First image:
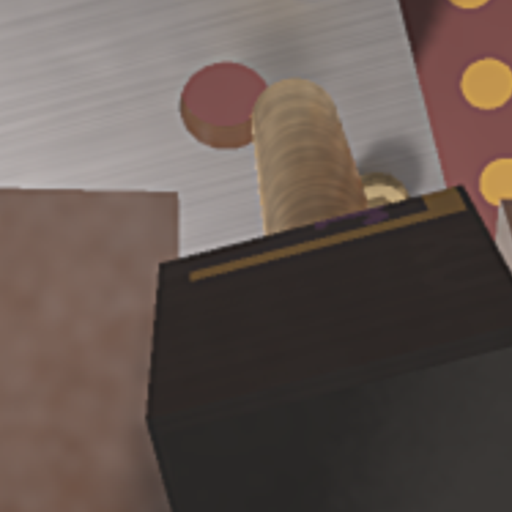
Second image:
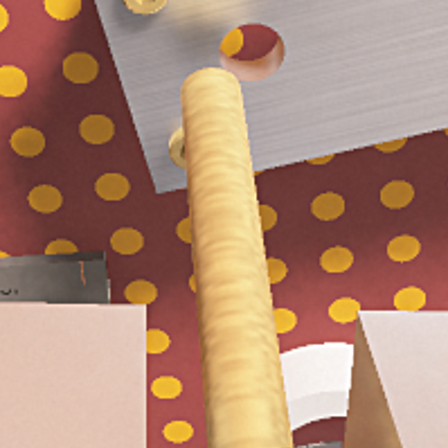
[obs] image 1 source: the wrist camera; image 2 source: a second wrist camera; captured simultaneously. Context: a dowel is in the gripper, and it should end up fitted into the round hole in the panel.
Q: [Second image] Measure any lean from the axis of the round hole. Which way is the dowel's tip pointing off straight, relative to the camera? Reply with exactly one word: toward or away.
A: toward
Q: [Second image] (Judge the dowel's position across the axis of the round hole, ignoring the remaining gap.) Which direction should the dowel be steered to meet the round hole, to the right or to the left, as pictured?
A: It should be steered to the right.
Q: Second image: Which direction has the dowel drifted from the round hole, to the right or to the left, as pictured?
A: It has drifted to the left.
